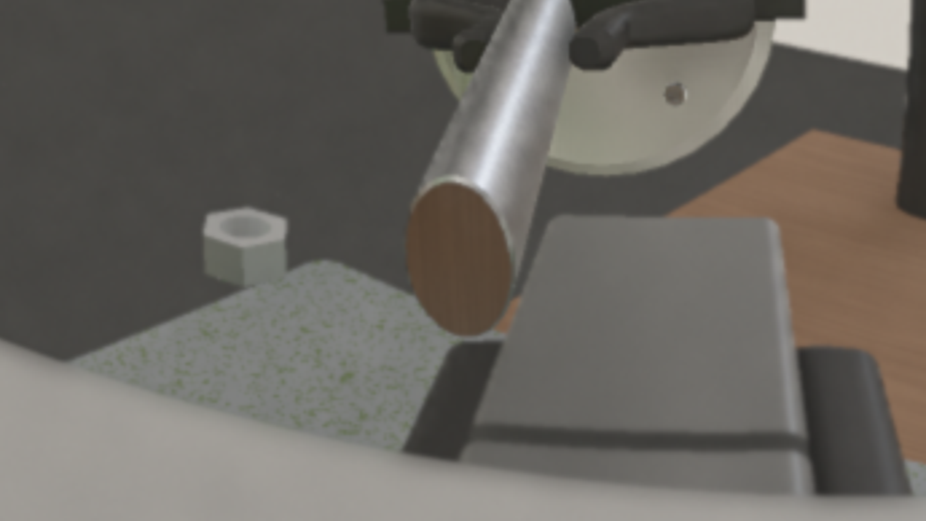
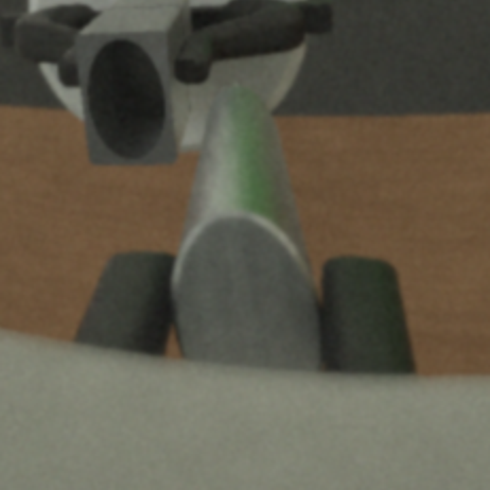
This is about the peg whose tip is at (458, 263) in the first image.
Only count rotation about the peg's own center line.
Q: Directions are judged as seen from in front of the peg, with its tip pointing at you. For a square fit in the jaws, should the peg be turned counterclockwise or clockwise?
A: Counterclockwise
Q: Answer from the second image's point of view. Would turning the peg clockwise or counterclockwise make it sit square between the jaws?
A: Clockwise
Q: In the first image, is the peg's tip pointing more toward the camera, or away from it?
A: Toward
